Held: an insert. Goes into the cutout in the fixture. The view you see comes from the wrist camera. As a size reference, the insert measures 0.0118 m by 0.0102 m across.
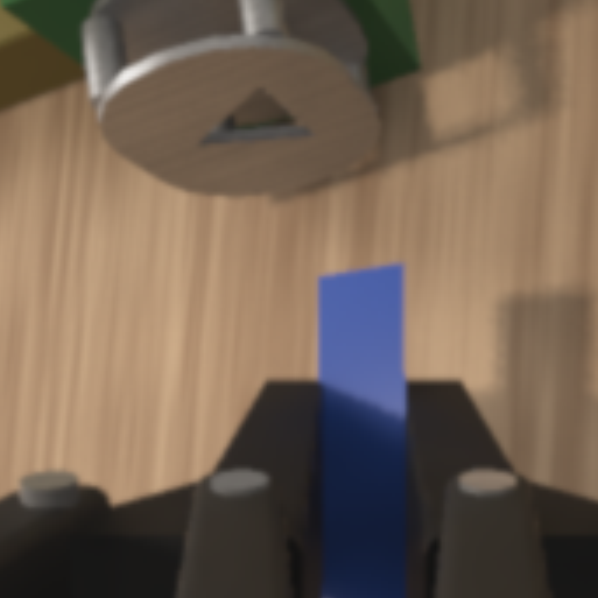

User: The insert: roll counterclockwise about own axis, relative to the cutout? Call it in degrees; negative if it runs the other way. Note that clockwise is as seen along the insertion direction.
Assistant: -21.6
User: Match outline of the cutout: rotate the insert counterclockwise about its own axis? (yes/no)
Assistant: Yes
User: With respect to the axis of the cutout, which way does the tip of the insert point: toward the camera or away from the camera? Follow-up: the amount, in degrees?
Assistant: Toward, 4.1°
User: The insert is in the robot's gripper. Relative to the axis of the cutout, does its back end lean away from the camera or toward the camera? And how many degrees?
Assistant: Away, 4.1°
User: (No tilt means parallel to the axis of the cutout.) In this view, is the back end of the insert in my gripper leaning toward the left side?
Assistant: Yes
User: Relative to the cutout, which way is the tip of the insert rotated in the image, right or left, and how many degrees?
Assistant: Right, 8.9 degrees
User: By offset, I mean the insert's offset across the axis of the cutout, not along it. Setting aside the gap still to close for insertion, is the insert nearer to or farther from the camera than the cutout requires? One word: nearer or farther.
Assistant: nearer
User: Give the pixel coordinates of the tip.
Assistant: (374, 276)
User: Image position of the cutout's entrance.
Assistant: (257, 123)
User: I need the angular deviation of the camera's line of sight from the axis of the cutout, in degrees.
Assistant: 62.0°
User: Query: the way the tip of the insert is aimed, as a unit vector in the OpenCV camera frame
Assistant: [0.00, -0.99, 0.11]
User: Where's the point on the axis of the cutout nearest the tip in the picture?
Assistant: (283, 298)
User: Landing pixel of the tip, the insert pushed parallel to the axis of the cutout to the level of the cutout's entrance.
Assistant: (345, 97)
